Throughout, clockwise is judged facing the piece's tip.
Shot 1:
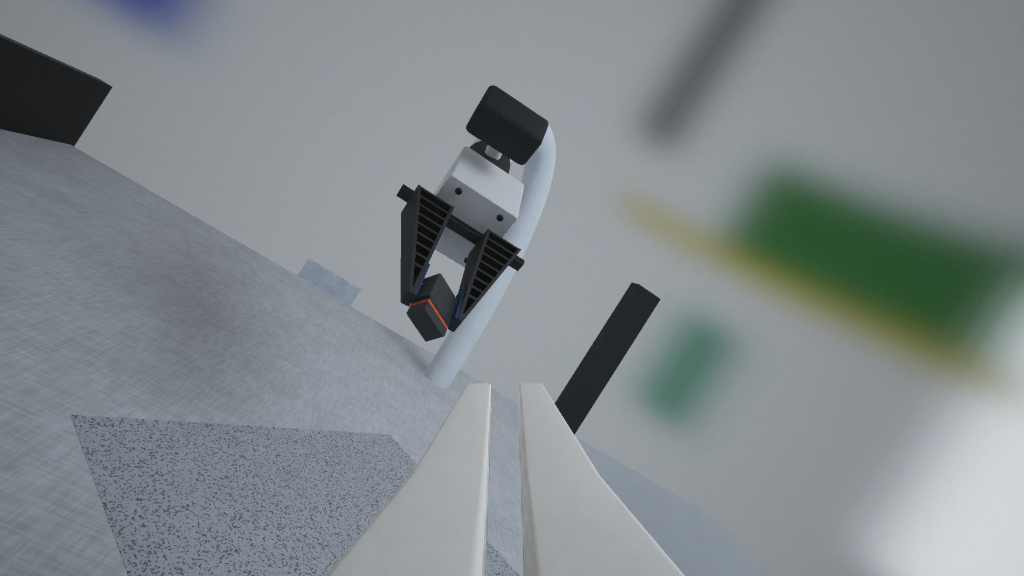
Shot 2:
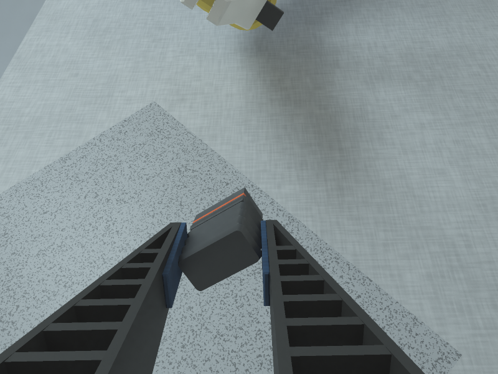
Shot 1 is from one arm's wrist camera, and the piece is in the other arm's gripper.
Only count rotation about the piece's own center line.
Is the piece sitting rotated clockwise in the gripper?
yes
